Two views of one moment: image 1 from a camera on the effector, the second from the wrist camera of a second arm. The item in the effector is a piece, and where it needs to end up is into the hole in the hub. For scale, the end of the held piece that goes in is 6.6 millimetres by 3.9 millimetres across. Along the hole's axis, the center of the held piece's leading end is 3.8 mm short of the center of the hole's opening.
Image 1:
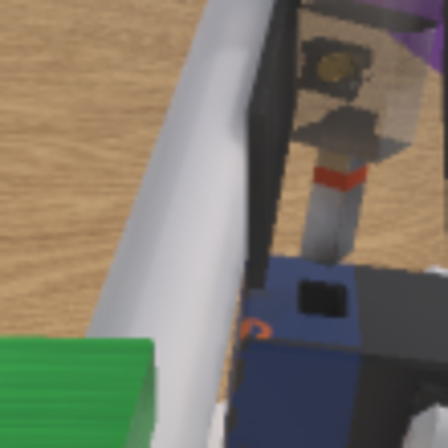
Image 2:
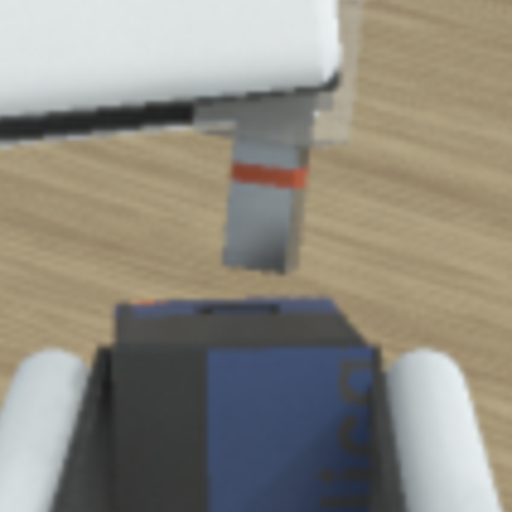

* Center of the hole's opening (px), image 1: [322, 298]
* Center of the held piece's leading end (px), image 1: [325, 255]
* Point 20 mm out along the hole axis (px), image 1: [350, 120]
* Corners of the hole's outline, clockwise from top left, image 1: [300, 280], [343, 285], [345, 317], [300, 312]
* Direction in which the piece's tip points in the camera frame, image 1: [-0.18, 0.98, 0.05]
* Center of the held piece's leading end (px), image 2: [260, 268]
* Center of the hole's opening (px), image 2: [236, 308]
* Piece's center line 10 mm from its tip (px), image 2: [269, 165]
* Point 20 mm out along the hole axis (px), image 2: [233, 100]
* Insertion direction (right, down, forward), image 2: [0.01, 1.00, 0.08]
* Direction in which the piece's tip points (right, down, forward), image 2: [-0.09, 0.99, 0.10]
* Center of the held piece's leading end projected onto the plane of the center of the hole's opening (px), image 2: [260, 307]
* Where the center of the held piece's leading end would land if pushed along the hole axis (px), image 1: [320, 288]
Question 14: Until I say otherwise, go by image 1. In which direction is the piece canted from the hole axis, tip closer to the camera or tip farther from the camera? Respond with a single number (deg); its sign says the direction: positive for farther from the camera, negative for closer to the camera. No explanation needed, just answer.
-6
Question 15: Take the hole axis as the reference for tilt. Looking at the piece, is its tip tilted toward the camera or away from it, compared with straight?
toward
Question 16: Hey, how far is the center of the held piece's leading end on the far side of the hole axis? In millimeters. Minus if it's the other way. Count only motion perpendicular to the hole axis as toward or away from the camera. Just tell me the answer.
+2.3
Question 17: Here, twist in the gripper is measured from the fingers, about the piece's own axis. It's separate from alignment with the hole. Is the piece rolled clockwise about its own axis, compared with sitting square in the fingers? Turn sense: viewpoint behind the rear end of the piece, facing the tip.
Yes
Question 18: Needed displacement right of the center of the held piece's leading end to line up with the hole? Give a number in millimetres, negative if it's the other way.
+0.4
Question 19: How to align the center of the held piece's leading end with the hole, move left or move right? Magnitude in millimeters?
Right, 0.4 mm
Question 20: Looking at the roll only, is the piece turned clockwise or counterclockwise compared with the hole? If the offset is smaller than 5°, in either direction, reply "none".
Clockwise
